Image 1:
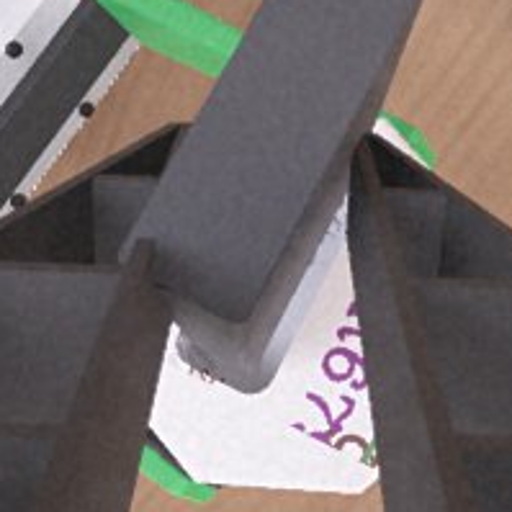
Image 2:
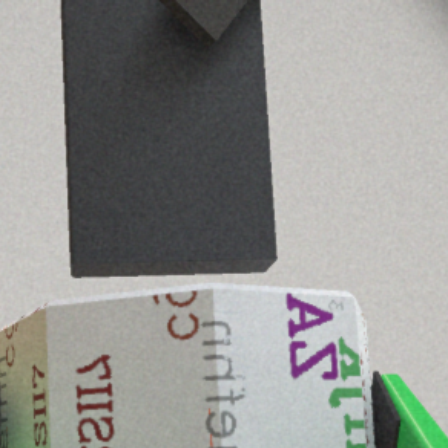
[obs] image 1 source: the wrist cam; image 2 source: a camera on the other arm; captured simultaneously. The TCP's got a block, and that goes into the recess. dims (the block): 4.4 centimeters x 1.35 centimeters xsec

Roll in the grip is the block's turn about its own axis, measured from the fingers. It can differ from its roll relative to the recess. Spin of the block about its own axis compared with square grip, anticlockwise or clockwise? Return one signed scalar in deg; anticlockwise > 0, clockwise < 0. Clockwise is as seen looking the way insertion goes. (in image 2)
-25
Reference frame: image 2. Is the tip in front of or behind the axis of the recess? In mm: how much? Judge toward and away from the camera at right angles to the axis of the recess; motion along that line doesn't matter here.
0 mm
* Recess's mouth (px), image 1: (274, 263)
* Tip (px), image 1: (275, 254)
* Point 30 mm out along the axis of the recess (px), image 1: (276, 234)
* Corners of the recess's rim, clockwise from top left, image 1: (287, 131), (377, 177), (261, 403), (165, 354)
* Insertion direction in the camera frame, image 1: [-0.09, 0.19, 0.98]
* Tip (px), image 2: (172, 268)
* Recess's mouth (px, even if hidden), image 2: (174, 316)
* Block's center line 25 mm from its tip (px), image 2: (166, 158)
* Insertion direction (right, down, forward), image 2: [0.05, 0.99, -0.11]
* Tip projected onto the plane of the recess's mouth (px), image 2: (174, 316)
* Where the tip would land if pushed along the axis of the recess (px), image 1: (274, 263)
